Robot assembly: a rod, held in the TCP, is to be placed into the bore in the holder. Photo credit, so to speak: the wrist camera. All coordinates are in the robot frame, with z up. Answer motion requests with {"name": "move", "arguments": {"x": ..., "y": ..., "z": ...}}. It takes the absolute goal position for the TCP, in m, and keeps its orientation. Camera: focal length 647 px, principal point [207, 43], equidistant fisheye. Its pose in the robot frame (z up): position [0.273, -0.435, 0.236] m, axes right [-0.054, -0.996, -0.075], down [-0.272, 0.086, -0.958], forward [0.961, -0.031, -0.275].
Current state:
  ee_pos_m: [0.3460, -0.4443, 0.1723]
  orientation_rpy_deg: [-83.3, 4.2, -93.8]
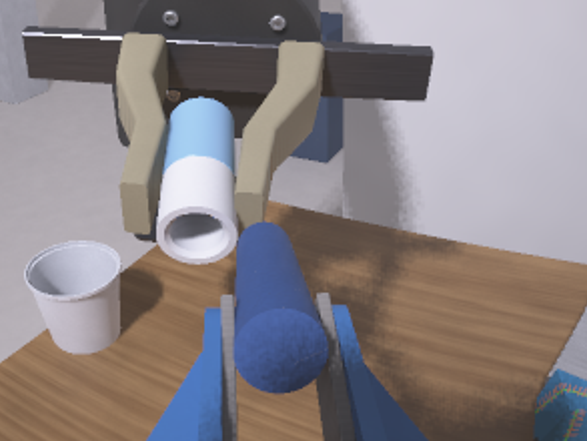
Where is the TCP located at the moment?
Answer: [0.3460, -0.4443, 0.1723]
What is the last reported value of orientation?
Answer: [-83.3, 4.2, -93.8]
